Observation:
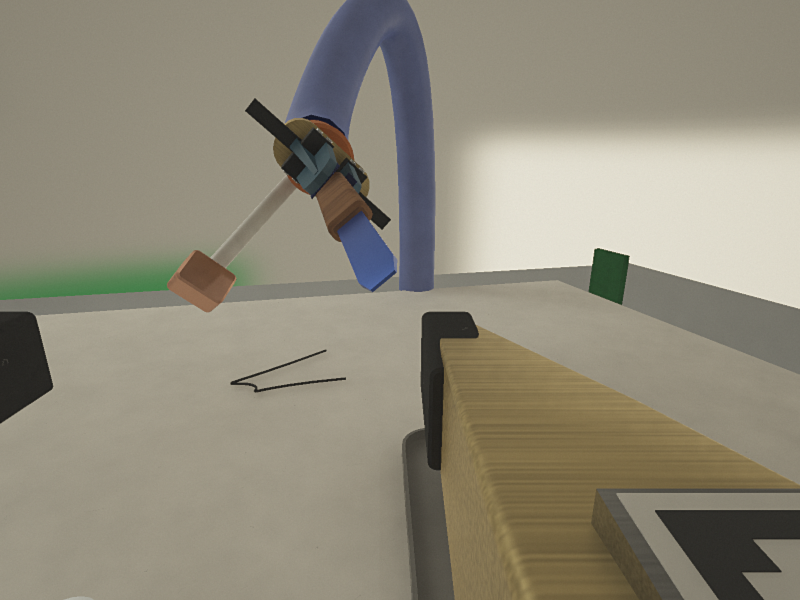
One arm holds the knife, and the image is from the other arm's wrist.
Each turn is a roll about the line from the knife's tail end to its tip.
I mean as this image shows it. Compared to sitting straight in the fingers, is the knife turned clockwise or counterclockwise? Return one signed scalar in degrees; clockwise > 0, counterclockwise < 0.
+9

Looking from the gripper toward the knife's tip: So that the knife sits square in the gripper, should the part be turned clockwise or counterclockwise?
clockwise

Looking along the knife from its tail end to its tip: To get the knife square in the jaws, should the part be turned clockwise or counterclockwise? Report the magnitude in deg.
clockwise, 9°

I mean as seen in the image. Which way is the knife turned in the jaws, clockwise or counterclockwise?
clockwise
